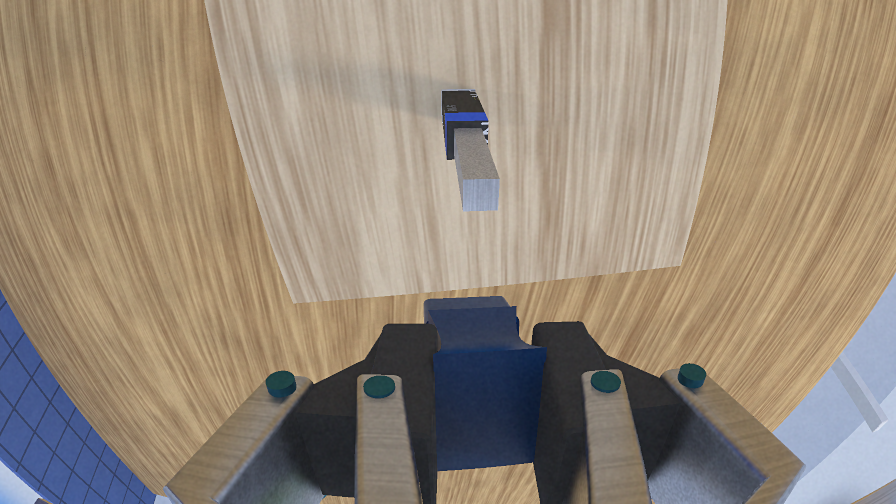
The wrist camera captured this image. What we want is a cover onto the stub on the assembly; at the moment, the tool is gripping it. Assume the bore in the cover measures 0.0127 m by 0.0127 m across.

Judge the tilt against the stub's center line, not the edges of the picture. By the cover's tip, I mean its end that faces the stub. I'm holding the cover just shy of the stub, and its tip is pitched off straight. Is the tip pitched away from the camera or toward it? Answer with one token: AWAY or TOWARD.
AWAY
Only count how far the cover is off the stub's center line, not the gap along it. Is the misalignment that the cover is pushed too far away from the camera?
Yes
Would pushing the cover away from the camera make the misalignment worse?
Yes
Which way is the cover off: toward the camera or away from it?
Away from the camera, 4.7 mm.
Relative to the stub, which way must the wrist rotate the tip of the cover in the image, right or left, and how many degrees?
Right, 6 degrees
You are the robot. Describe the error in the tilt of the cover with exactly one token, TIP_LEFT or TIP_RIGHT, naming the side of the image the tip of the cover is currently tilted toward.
TIP_LEFT
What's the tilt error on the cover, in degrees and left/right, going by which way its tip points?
6° left
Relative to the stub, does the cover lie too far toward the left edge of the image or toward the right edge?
It lies too far toward the left edge.
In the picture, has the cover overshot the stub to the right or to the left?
It has overshot to the left.
